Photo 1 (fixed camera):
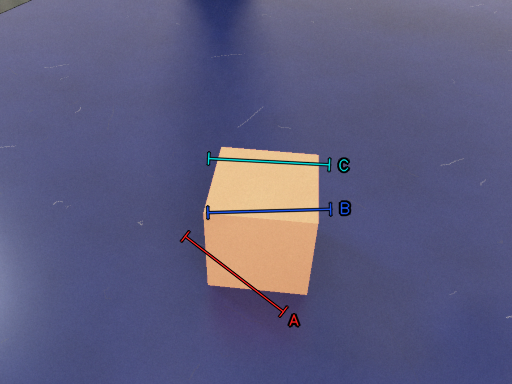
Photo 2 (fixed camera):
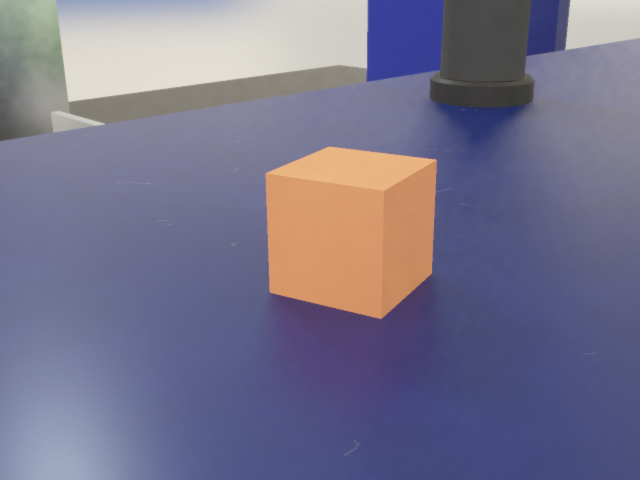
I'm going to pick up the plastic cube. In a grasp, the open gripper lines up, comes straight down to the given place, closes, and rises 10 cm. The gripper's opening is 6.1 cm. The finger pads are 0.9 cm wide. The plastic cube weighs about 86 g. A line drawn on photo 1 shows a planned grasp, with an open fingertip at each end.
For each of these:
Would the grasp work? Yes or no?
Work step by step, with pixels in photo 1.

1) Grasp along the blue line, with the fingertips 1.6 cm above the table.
Open fingertips: (207, 212) and (330, 209)
Way in: clear.
The fingers overlap it by 3.0 cm from their tips.
Width at the pads: 4.7 cm
Once gripped, the pads press on it about 5° from head-on.
Weight: about 86 g
Center of mass: (263, 219), 1.4 cm horizontally from the middle of where it's gripped
The pads can hold that.
Answer: Yes
